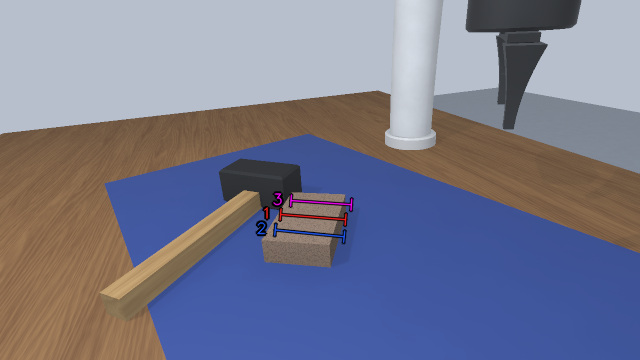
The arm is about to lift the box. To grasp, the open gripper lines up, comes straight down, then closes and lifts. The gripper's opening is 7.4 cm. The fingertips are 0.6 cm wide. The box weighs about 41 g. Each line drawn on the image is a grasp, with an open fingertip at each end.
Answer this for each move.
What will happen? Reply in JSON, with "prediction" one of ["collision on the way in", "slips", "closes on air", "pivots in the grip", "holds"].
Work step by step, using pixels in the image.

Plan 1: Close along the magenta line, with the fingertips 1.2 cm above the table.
Open fingertips: (291, 200) and (351, 204)
Way in: a finger hits the mallet at (282, 175).
Answer: {"prediction": "collision on the way in"}
